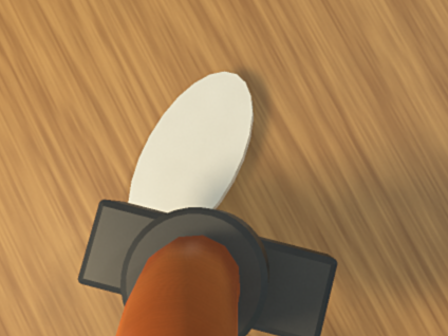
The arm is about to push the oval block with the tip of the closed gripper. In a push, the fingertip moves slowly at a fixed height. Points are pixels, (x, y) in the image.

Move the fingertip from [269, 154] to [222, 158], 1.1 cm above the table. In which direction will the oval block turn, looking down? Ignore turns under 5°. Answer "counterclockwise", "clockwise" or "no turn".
no turn
